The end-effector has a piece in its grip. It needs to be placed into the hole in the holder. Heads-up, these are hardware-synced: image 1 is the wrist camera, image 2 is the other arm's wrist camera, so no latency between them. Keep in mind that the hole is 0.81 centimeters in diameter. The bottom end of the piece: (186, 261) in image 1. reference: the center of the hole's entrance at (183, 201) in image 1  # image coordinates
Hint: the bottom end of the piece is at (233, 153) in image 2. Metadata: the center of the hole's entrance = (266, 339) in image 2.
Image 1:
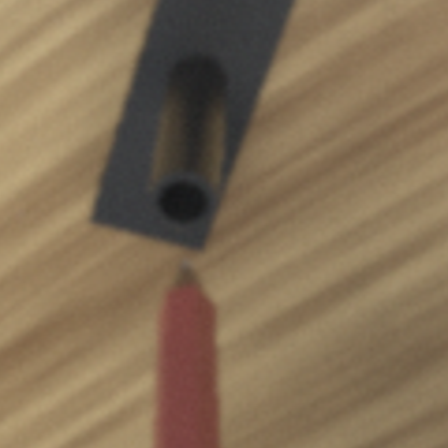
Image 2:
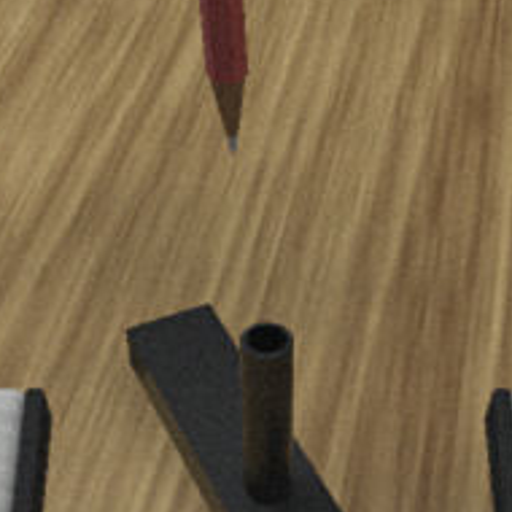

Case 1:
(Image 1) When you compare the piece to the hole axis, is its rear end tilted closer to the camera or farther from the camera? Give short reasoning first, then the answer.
Leading end at (186, 261)
30 mm back along its center line: (186, 364)
If it were straight, that would be at (173, 392)
The difference has a component of 27.6 px closer to the camera
At about 6.7 px/mm, that's 27.6 / 6.7 = 4.1 mm
Its rear end leans asin(4.1 / 30) = 8° that way, so its leading end points farther from the camera
Final answer: closer

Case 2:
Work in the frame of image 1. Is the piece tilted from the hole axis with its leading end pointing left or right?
left

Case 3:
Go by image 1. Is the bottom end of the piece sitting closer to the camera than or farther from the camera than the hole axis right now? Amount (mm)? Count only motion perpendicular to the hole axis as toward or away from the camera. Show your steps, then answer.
Image 1: leading end at (186, 261), hole at (183, 201)
Image 2: leading end at (233, 153), hole at (266, 339)
Let g be the gap along the axis, d the offset away from image 1's camera, and s the offset to the right in image 1
s ≈ 1.5 mm
In image 1 it looks 8.1 mm out along the axis: 0.5 g + 0.87 d - 0.01 s = 8.1
In image 2 it looks 33.6 mm out along the axis: 0.72 g - 0.57 d + 0.4 s = 33.6
Solving: g = 36.6 mm, d = -11.7 mm
Final answer: closer, 11.7 mm

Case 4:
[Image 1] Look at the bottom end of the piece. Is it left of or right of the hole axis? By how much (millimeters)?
right, 1.5 mm
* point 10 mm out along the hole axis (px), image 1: (179, 233)
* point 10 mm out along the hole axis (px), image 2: (266, 301)
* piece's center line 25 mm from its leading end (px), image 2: (222, 18)
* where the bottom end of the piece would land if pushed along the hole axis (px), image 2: (239, 304)
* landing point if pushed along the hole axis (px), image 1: (199, 139)
